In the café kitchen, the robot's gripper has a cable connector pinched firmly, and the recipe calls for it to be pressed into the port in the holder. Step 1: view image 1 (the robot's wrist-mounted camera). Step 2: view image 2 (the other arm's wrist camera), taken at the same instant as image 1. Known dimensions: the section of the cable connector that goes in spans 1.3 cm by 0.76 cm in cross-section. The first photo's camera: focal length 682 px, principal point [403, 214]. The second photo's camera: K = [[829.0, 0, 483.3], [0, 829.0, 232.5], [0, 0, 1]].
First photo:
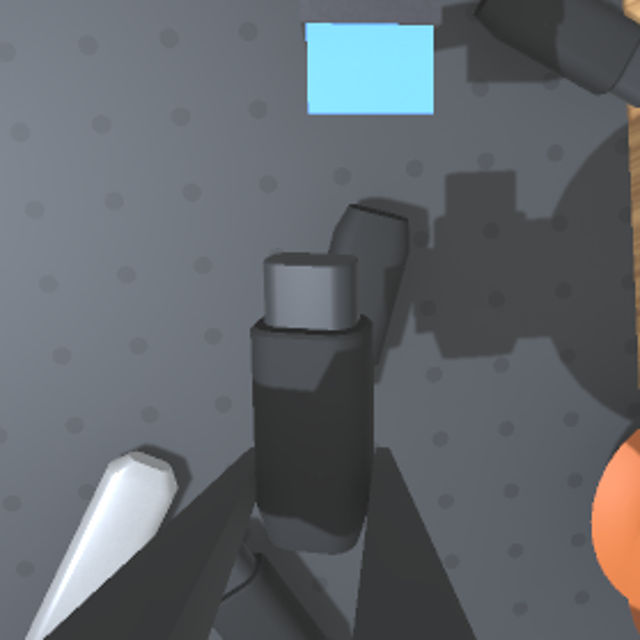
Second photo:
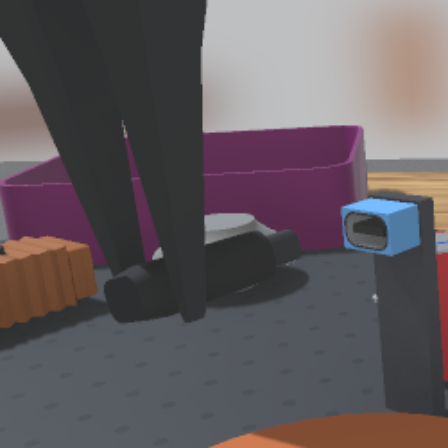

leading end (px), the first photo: [311, 258]
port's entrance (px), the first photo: [368, 113]
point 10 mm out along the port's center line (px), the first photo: [368, 186]
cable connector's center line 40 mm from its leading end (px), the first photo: [316, 523]
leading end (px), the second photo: [283, 247]
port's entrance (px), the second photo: [365, 231]
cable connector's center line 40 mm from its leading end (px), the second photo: [130, 297]
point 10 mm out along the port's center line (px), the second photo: [337, 241]
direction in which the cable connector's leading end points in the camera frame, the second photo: [0.58, -0.24, 0.78]
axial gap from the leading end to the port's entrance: 0.0200 m
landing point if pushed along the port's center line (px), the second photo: [342, 227]
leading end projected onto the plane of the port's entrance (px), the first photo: [308, 113]
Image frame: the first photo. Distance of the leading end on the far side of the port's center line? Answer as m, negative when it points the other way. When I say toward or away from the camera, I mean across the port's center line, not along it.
-0.0003
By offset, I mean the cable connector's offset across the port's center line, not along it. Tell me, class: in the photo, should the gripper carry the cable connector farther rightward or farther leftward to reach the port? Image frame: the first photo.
It should carry it farther rightward.
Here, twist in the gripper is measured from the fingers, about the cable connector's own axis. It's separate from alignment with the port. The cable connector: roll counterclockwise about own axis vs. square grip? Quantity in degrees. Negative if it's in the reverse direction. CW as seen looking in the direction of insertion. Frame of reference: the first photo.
9.4
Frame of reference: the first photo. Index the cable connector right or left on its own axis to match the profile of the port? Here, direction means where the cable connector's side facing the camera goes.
right
